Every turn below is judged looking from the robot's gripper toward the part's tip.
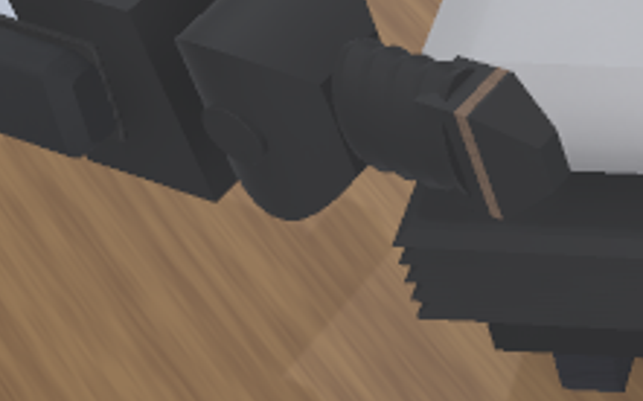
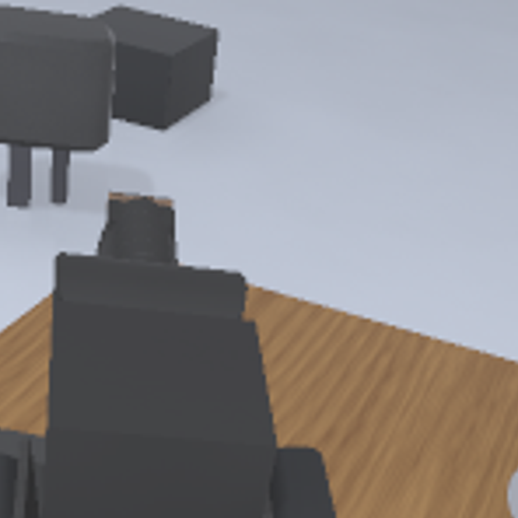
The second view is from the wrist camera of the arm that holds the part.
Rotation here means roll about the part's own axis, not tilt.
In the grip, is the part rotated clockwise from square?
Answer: Yes
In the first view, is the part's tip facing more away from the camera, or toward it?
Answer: Toward
